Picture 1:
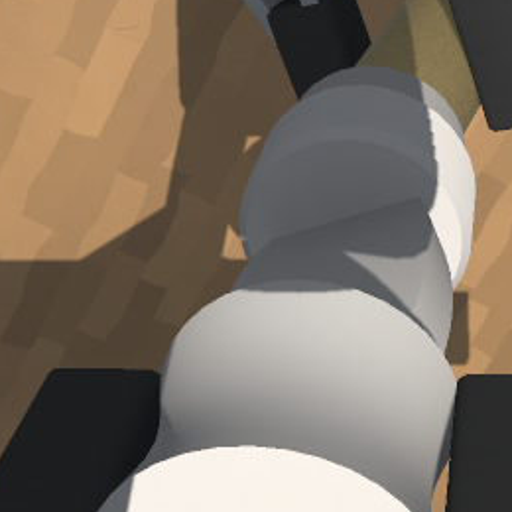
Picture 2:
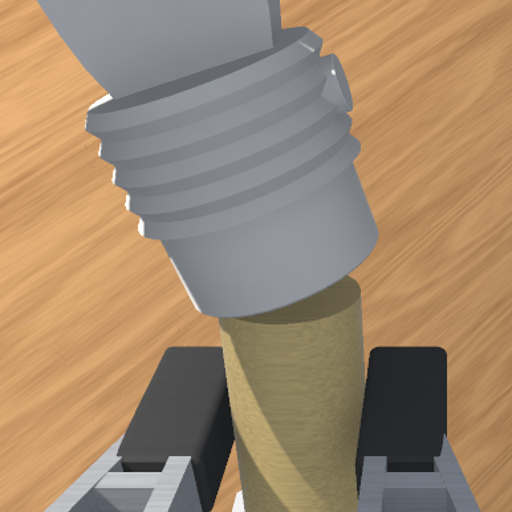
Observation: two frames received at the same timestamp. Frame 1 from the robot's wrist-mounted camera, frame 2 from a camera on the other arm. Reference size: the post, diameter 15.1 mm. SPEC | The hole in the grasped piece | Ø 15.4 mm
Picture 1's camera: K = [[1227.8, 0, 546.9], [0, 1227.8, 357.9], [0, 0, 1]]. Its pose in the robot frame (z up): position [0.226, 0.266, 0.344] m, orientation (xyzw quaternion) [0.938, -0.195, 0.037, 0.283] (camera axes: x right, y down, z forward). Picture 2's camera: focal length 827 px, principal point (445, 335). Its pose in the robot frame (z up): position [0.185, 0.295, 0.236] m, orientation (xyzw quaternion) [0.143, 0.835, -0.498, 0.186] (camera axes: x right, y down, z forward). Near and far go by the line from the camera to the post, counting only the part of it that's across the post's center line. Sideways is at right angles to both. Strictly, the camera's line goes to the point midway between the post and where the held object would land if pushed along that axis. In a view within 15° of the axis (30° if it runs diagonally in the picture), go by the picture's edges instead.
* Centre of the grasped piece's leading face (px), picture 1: (376, 151)
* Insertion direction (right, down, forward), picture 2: [0.00, 0.89, 0.45]
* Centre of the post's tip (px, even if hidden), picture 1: (386, 137)
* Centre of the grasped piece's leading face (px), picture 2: (287, 266)
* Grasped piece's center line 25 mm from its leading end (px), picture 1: (349, 258)
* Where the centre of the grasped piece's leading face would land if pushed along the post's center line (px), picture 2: (289, 293)
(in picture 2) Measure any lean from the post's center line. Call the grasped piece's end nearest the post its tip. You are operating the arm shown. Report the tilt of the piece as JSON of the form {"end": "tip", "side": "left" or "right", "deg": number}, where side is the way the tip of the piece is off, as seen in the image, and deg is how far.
{"end": "tip", "side": "right", "deg": 17}
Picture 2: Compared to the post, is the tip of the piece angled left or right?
Right.
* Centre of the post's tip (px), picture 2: (289, 293)
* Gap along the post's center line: 3 mm
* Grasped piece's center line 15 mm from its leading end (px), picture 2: (227, 130)
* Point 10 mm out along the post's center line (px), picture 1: (354, 184)
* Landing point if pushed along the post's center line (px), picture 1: (386, 137)
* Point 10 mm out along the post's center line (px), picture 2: (281, 202)
